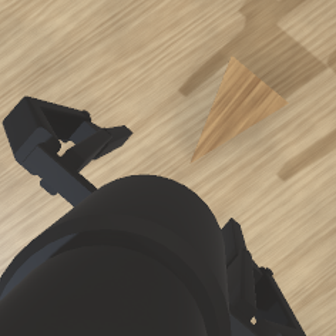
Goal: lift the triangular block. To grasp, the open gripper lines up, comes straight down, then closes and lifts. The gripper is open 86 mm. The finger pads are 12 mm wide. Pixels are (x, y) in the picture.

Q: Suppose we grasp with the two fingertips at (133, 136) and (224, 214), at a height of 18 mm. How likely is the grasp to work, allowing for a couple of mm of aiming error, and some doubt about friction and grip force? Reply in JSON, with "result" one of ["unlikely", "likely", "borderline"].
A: {"result": "unlikely"}
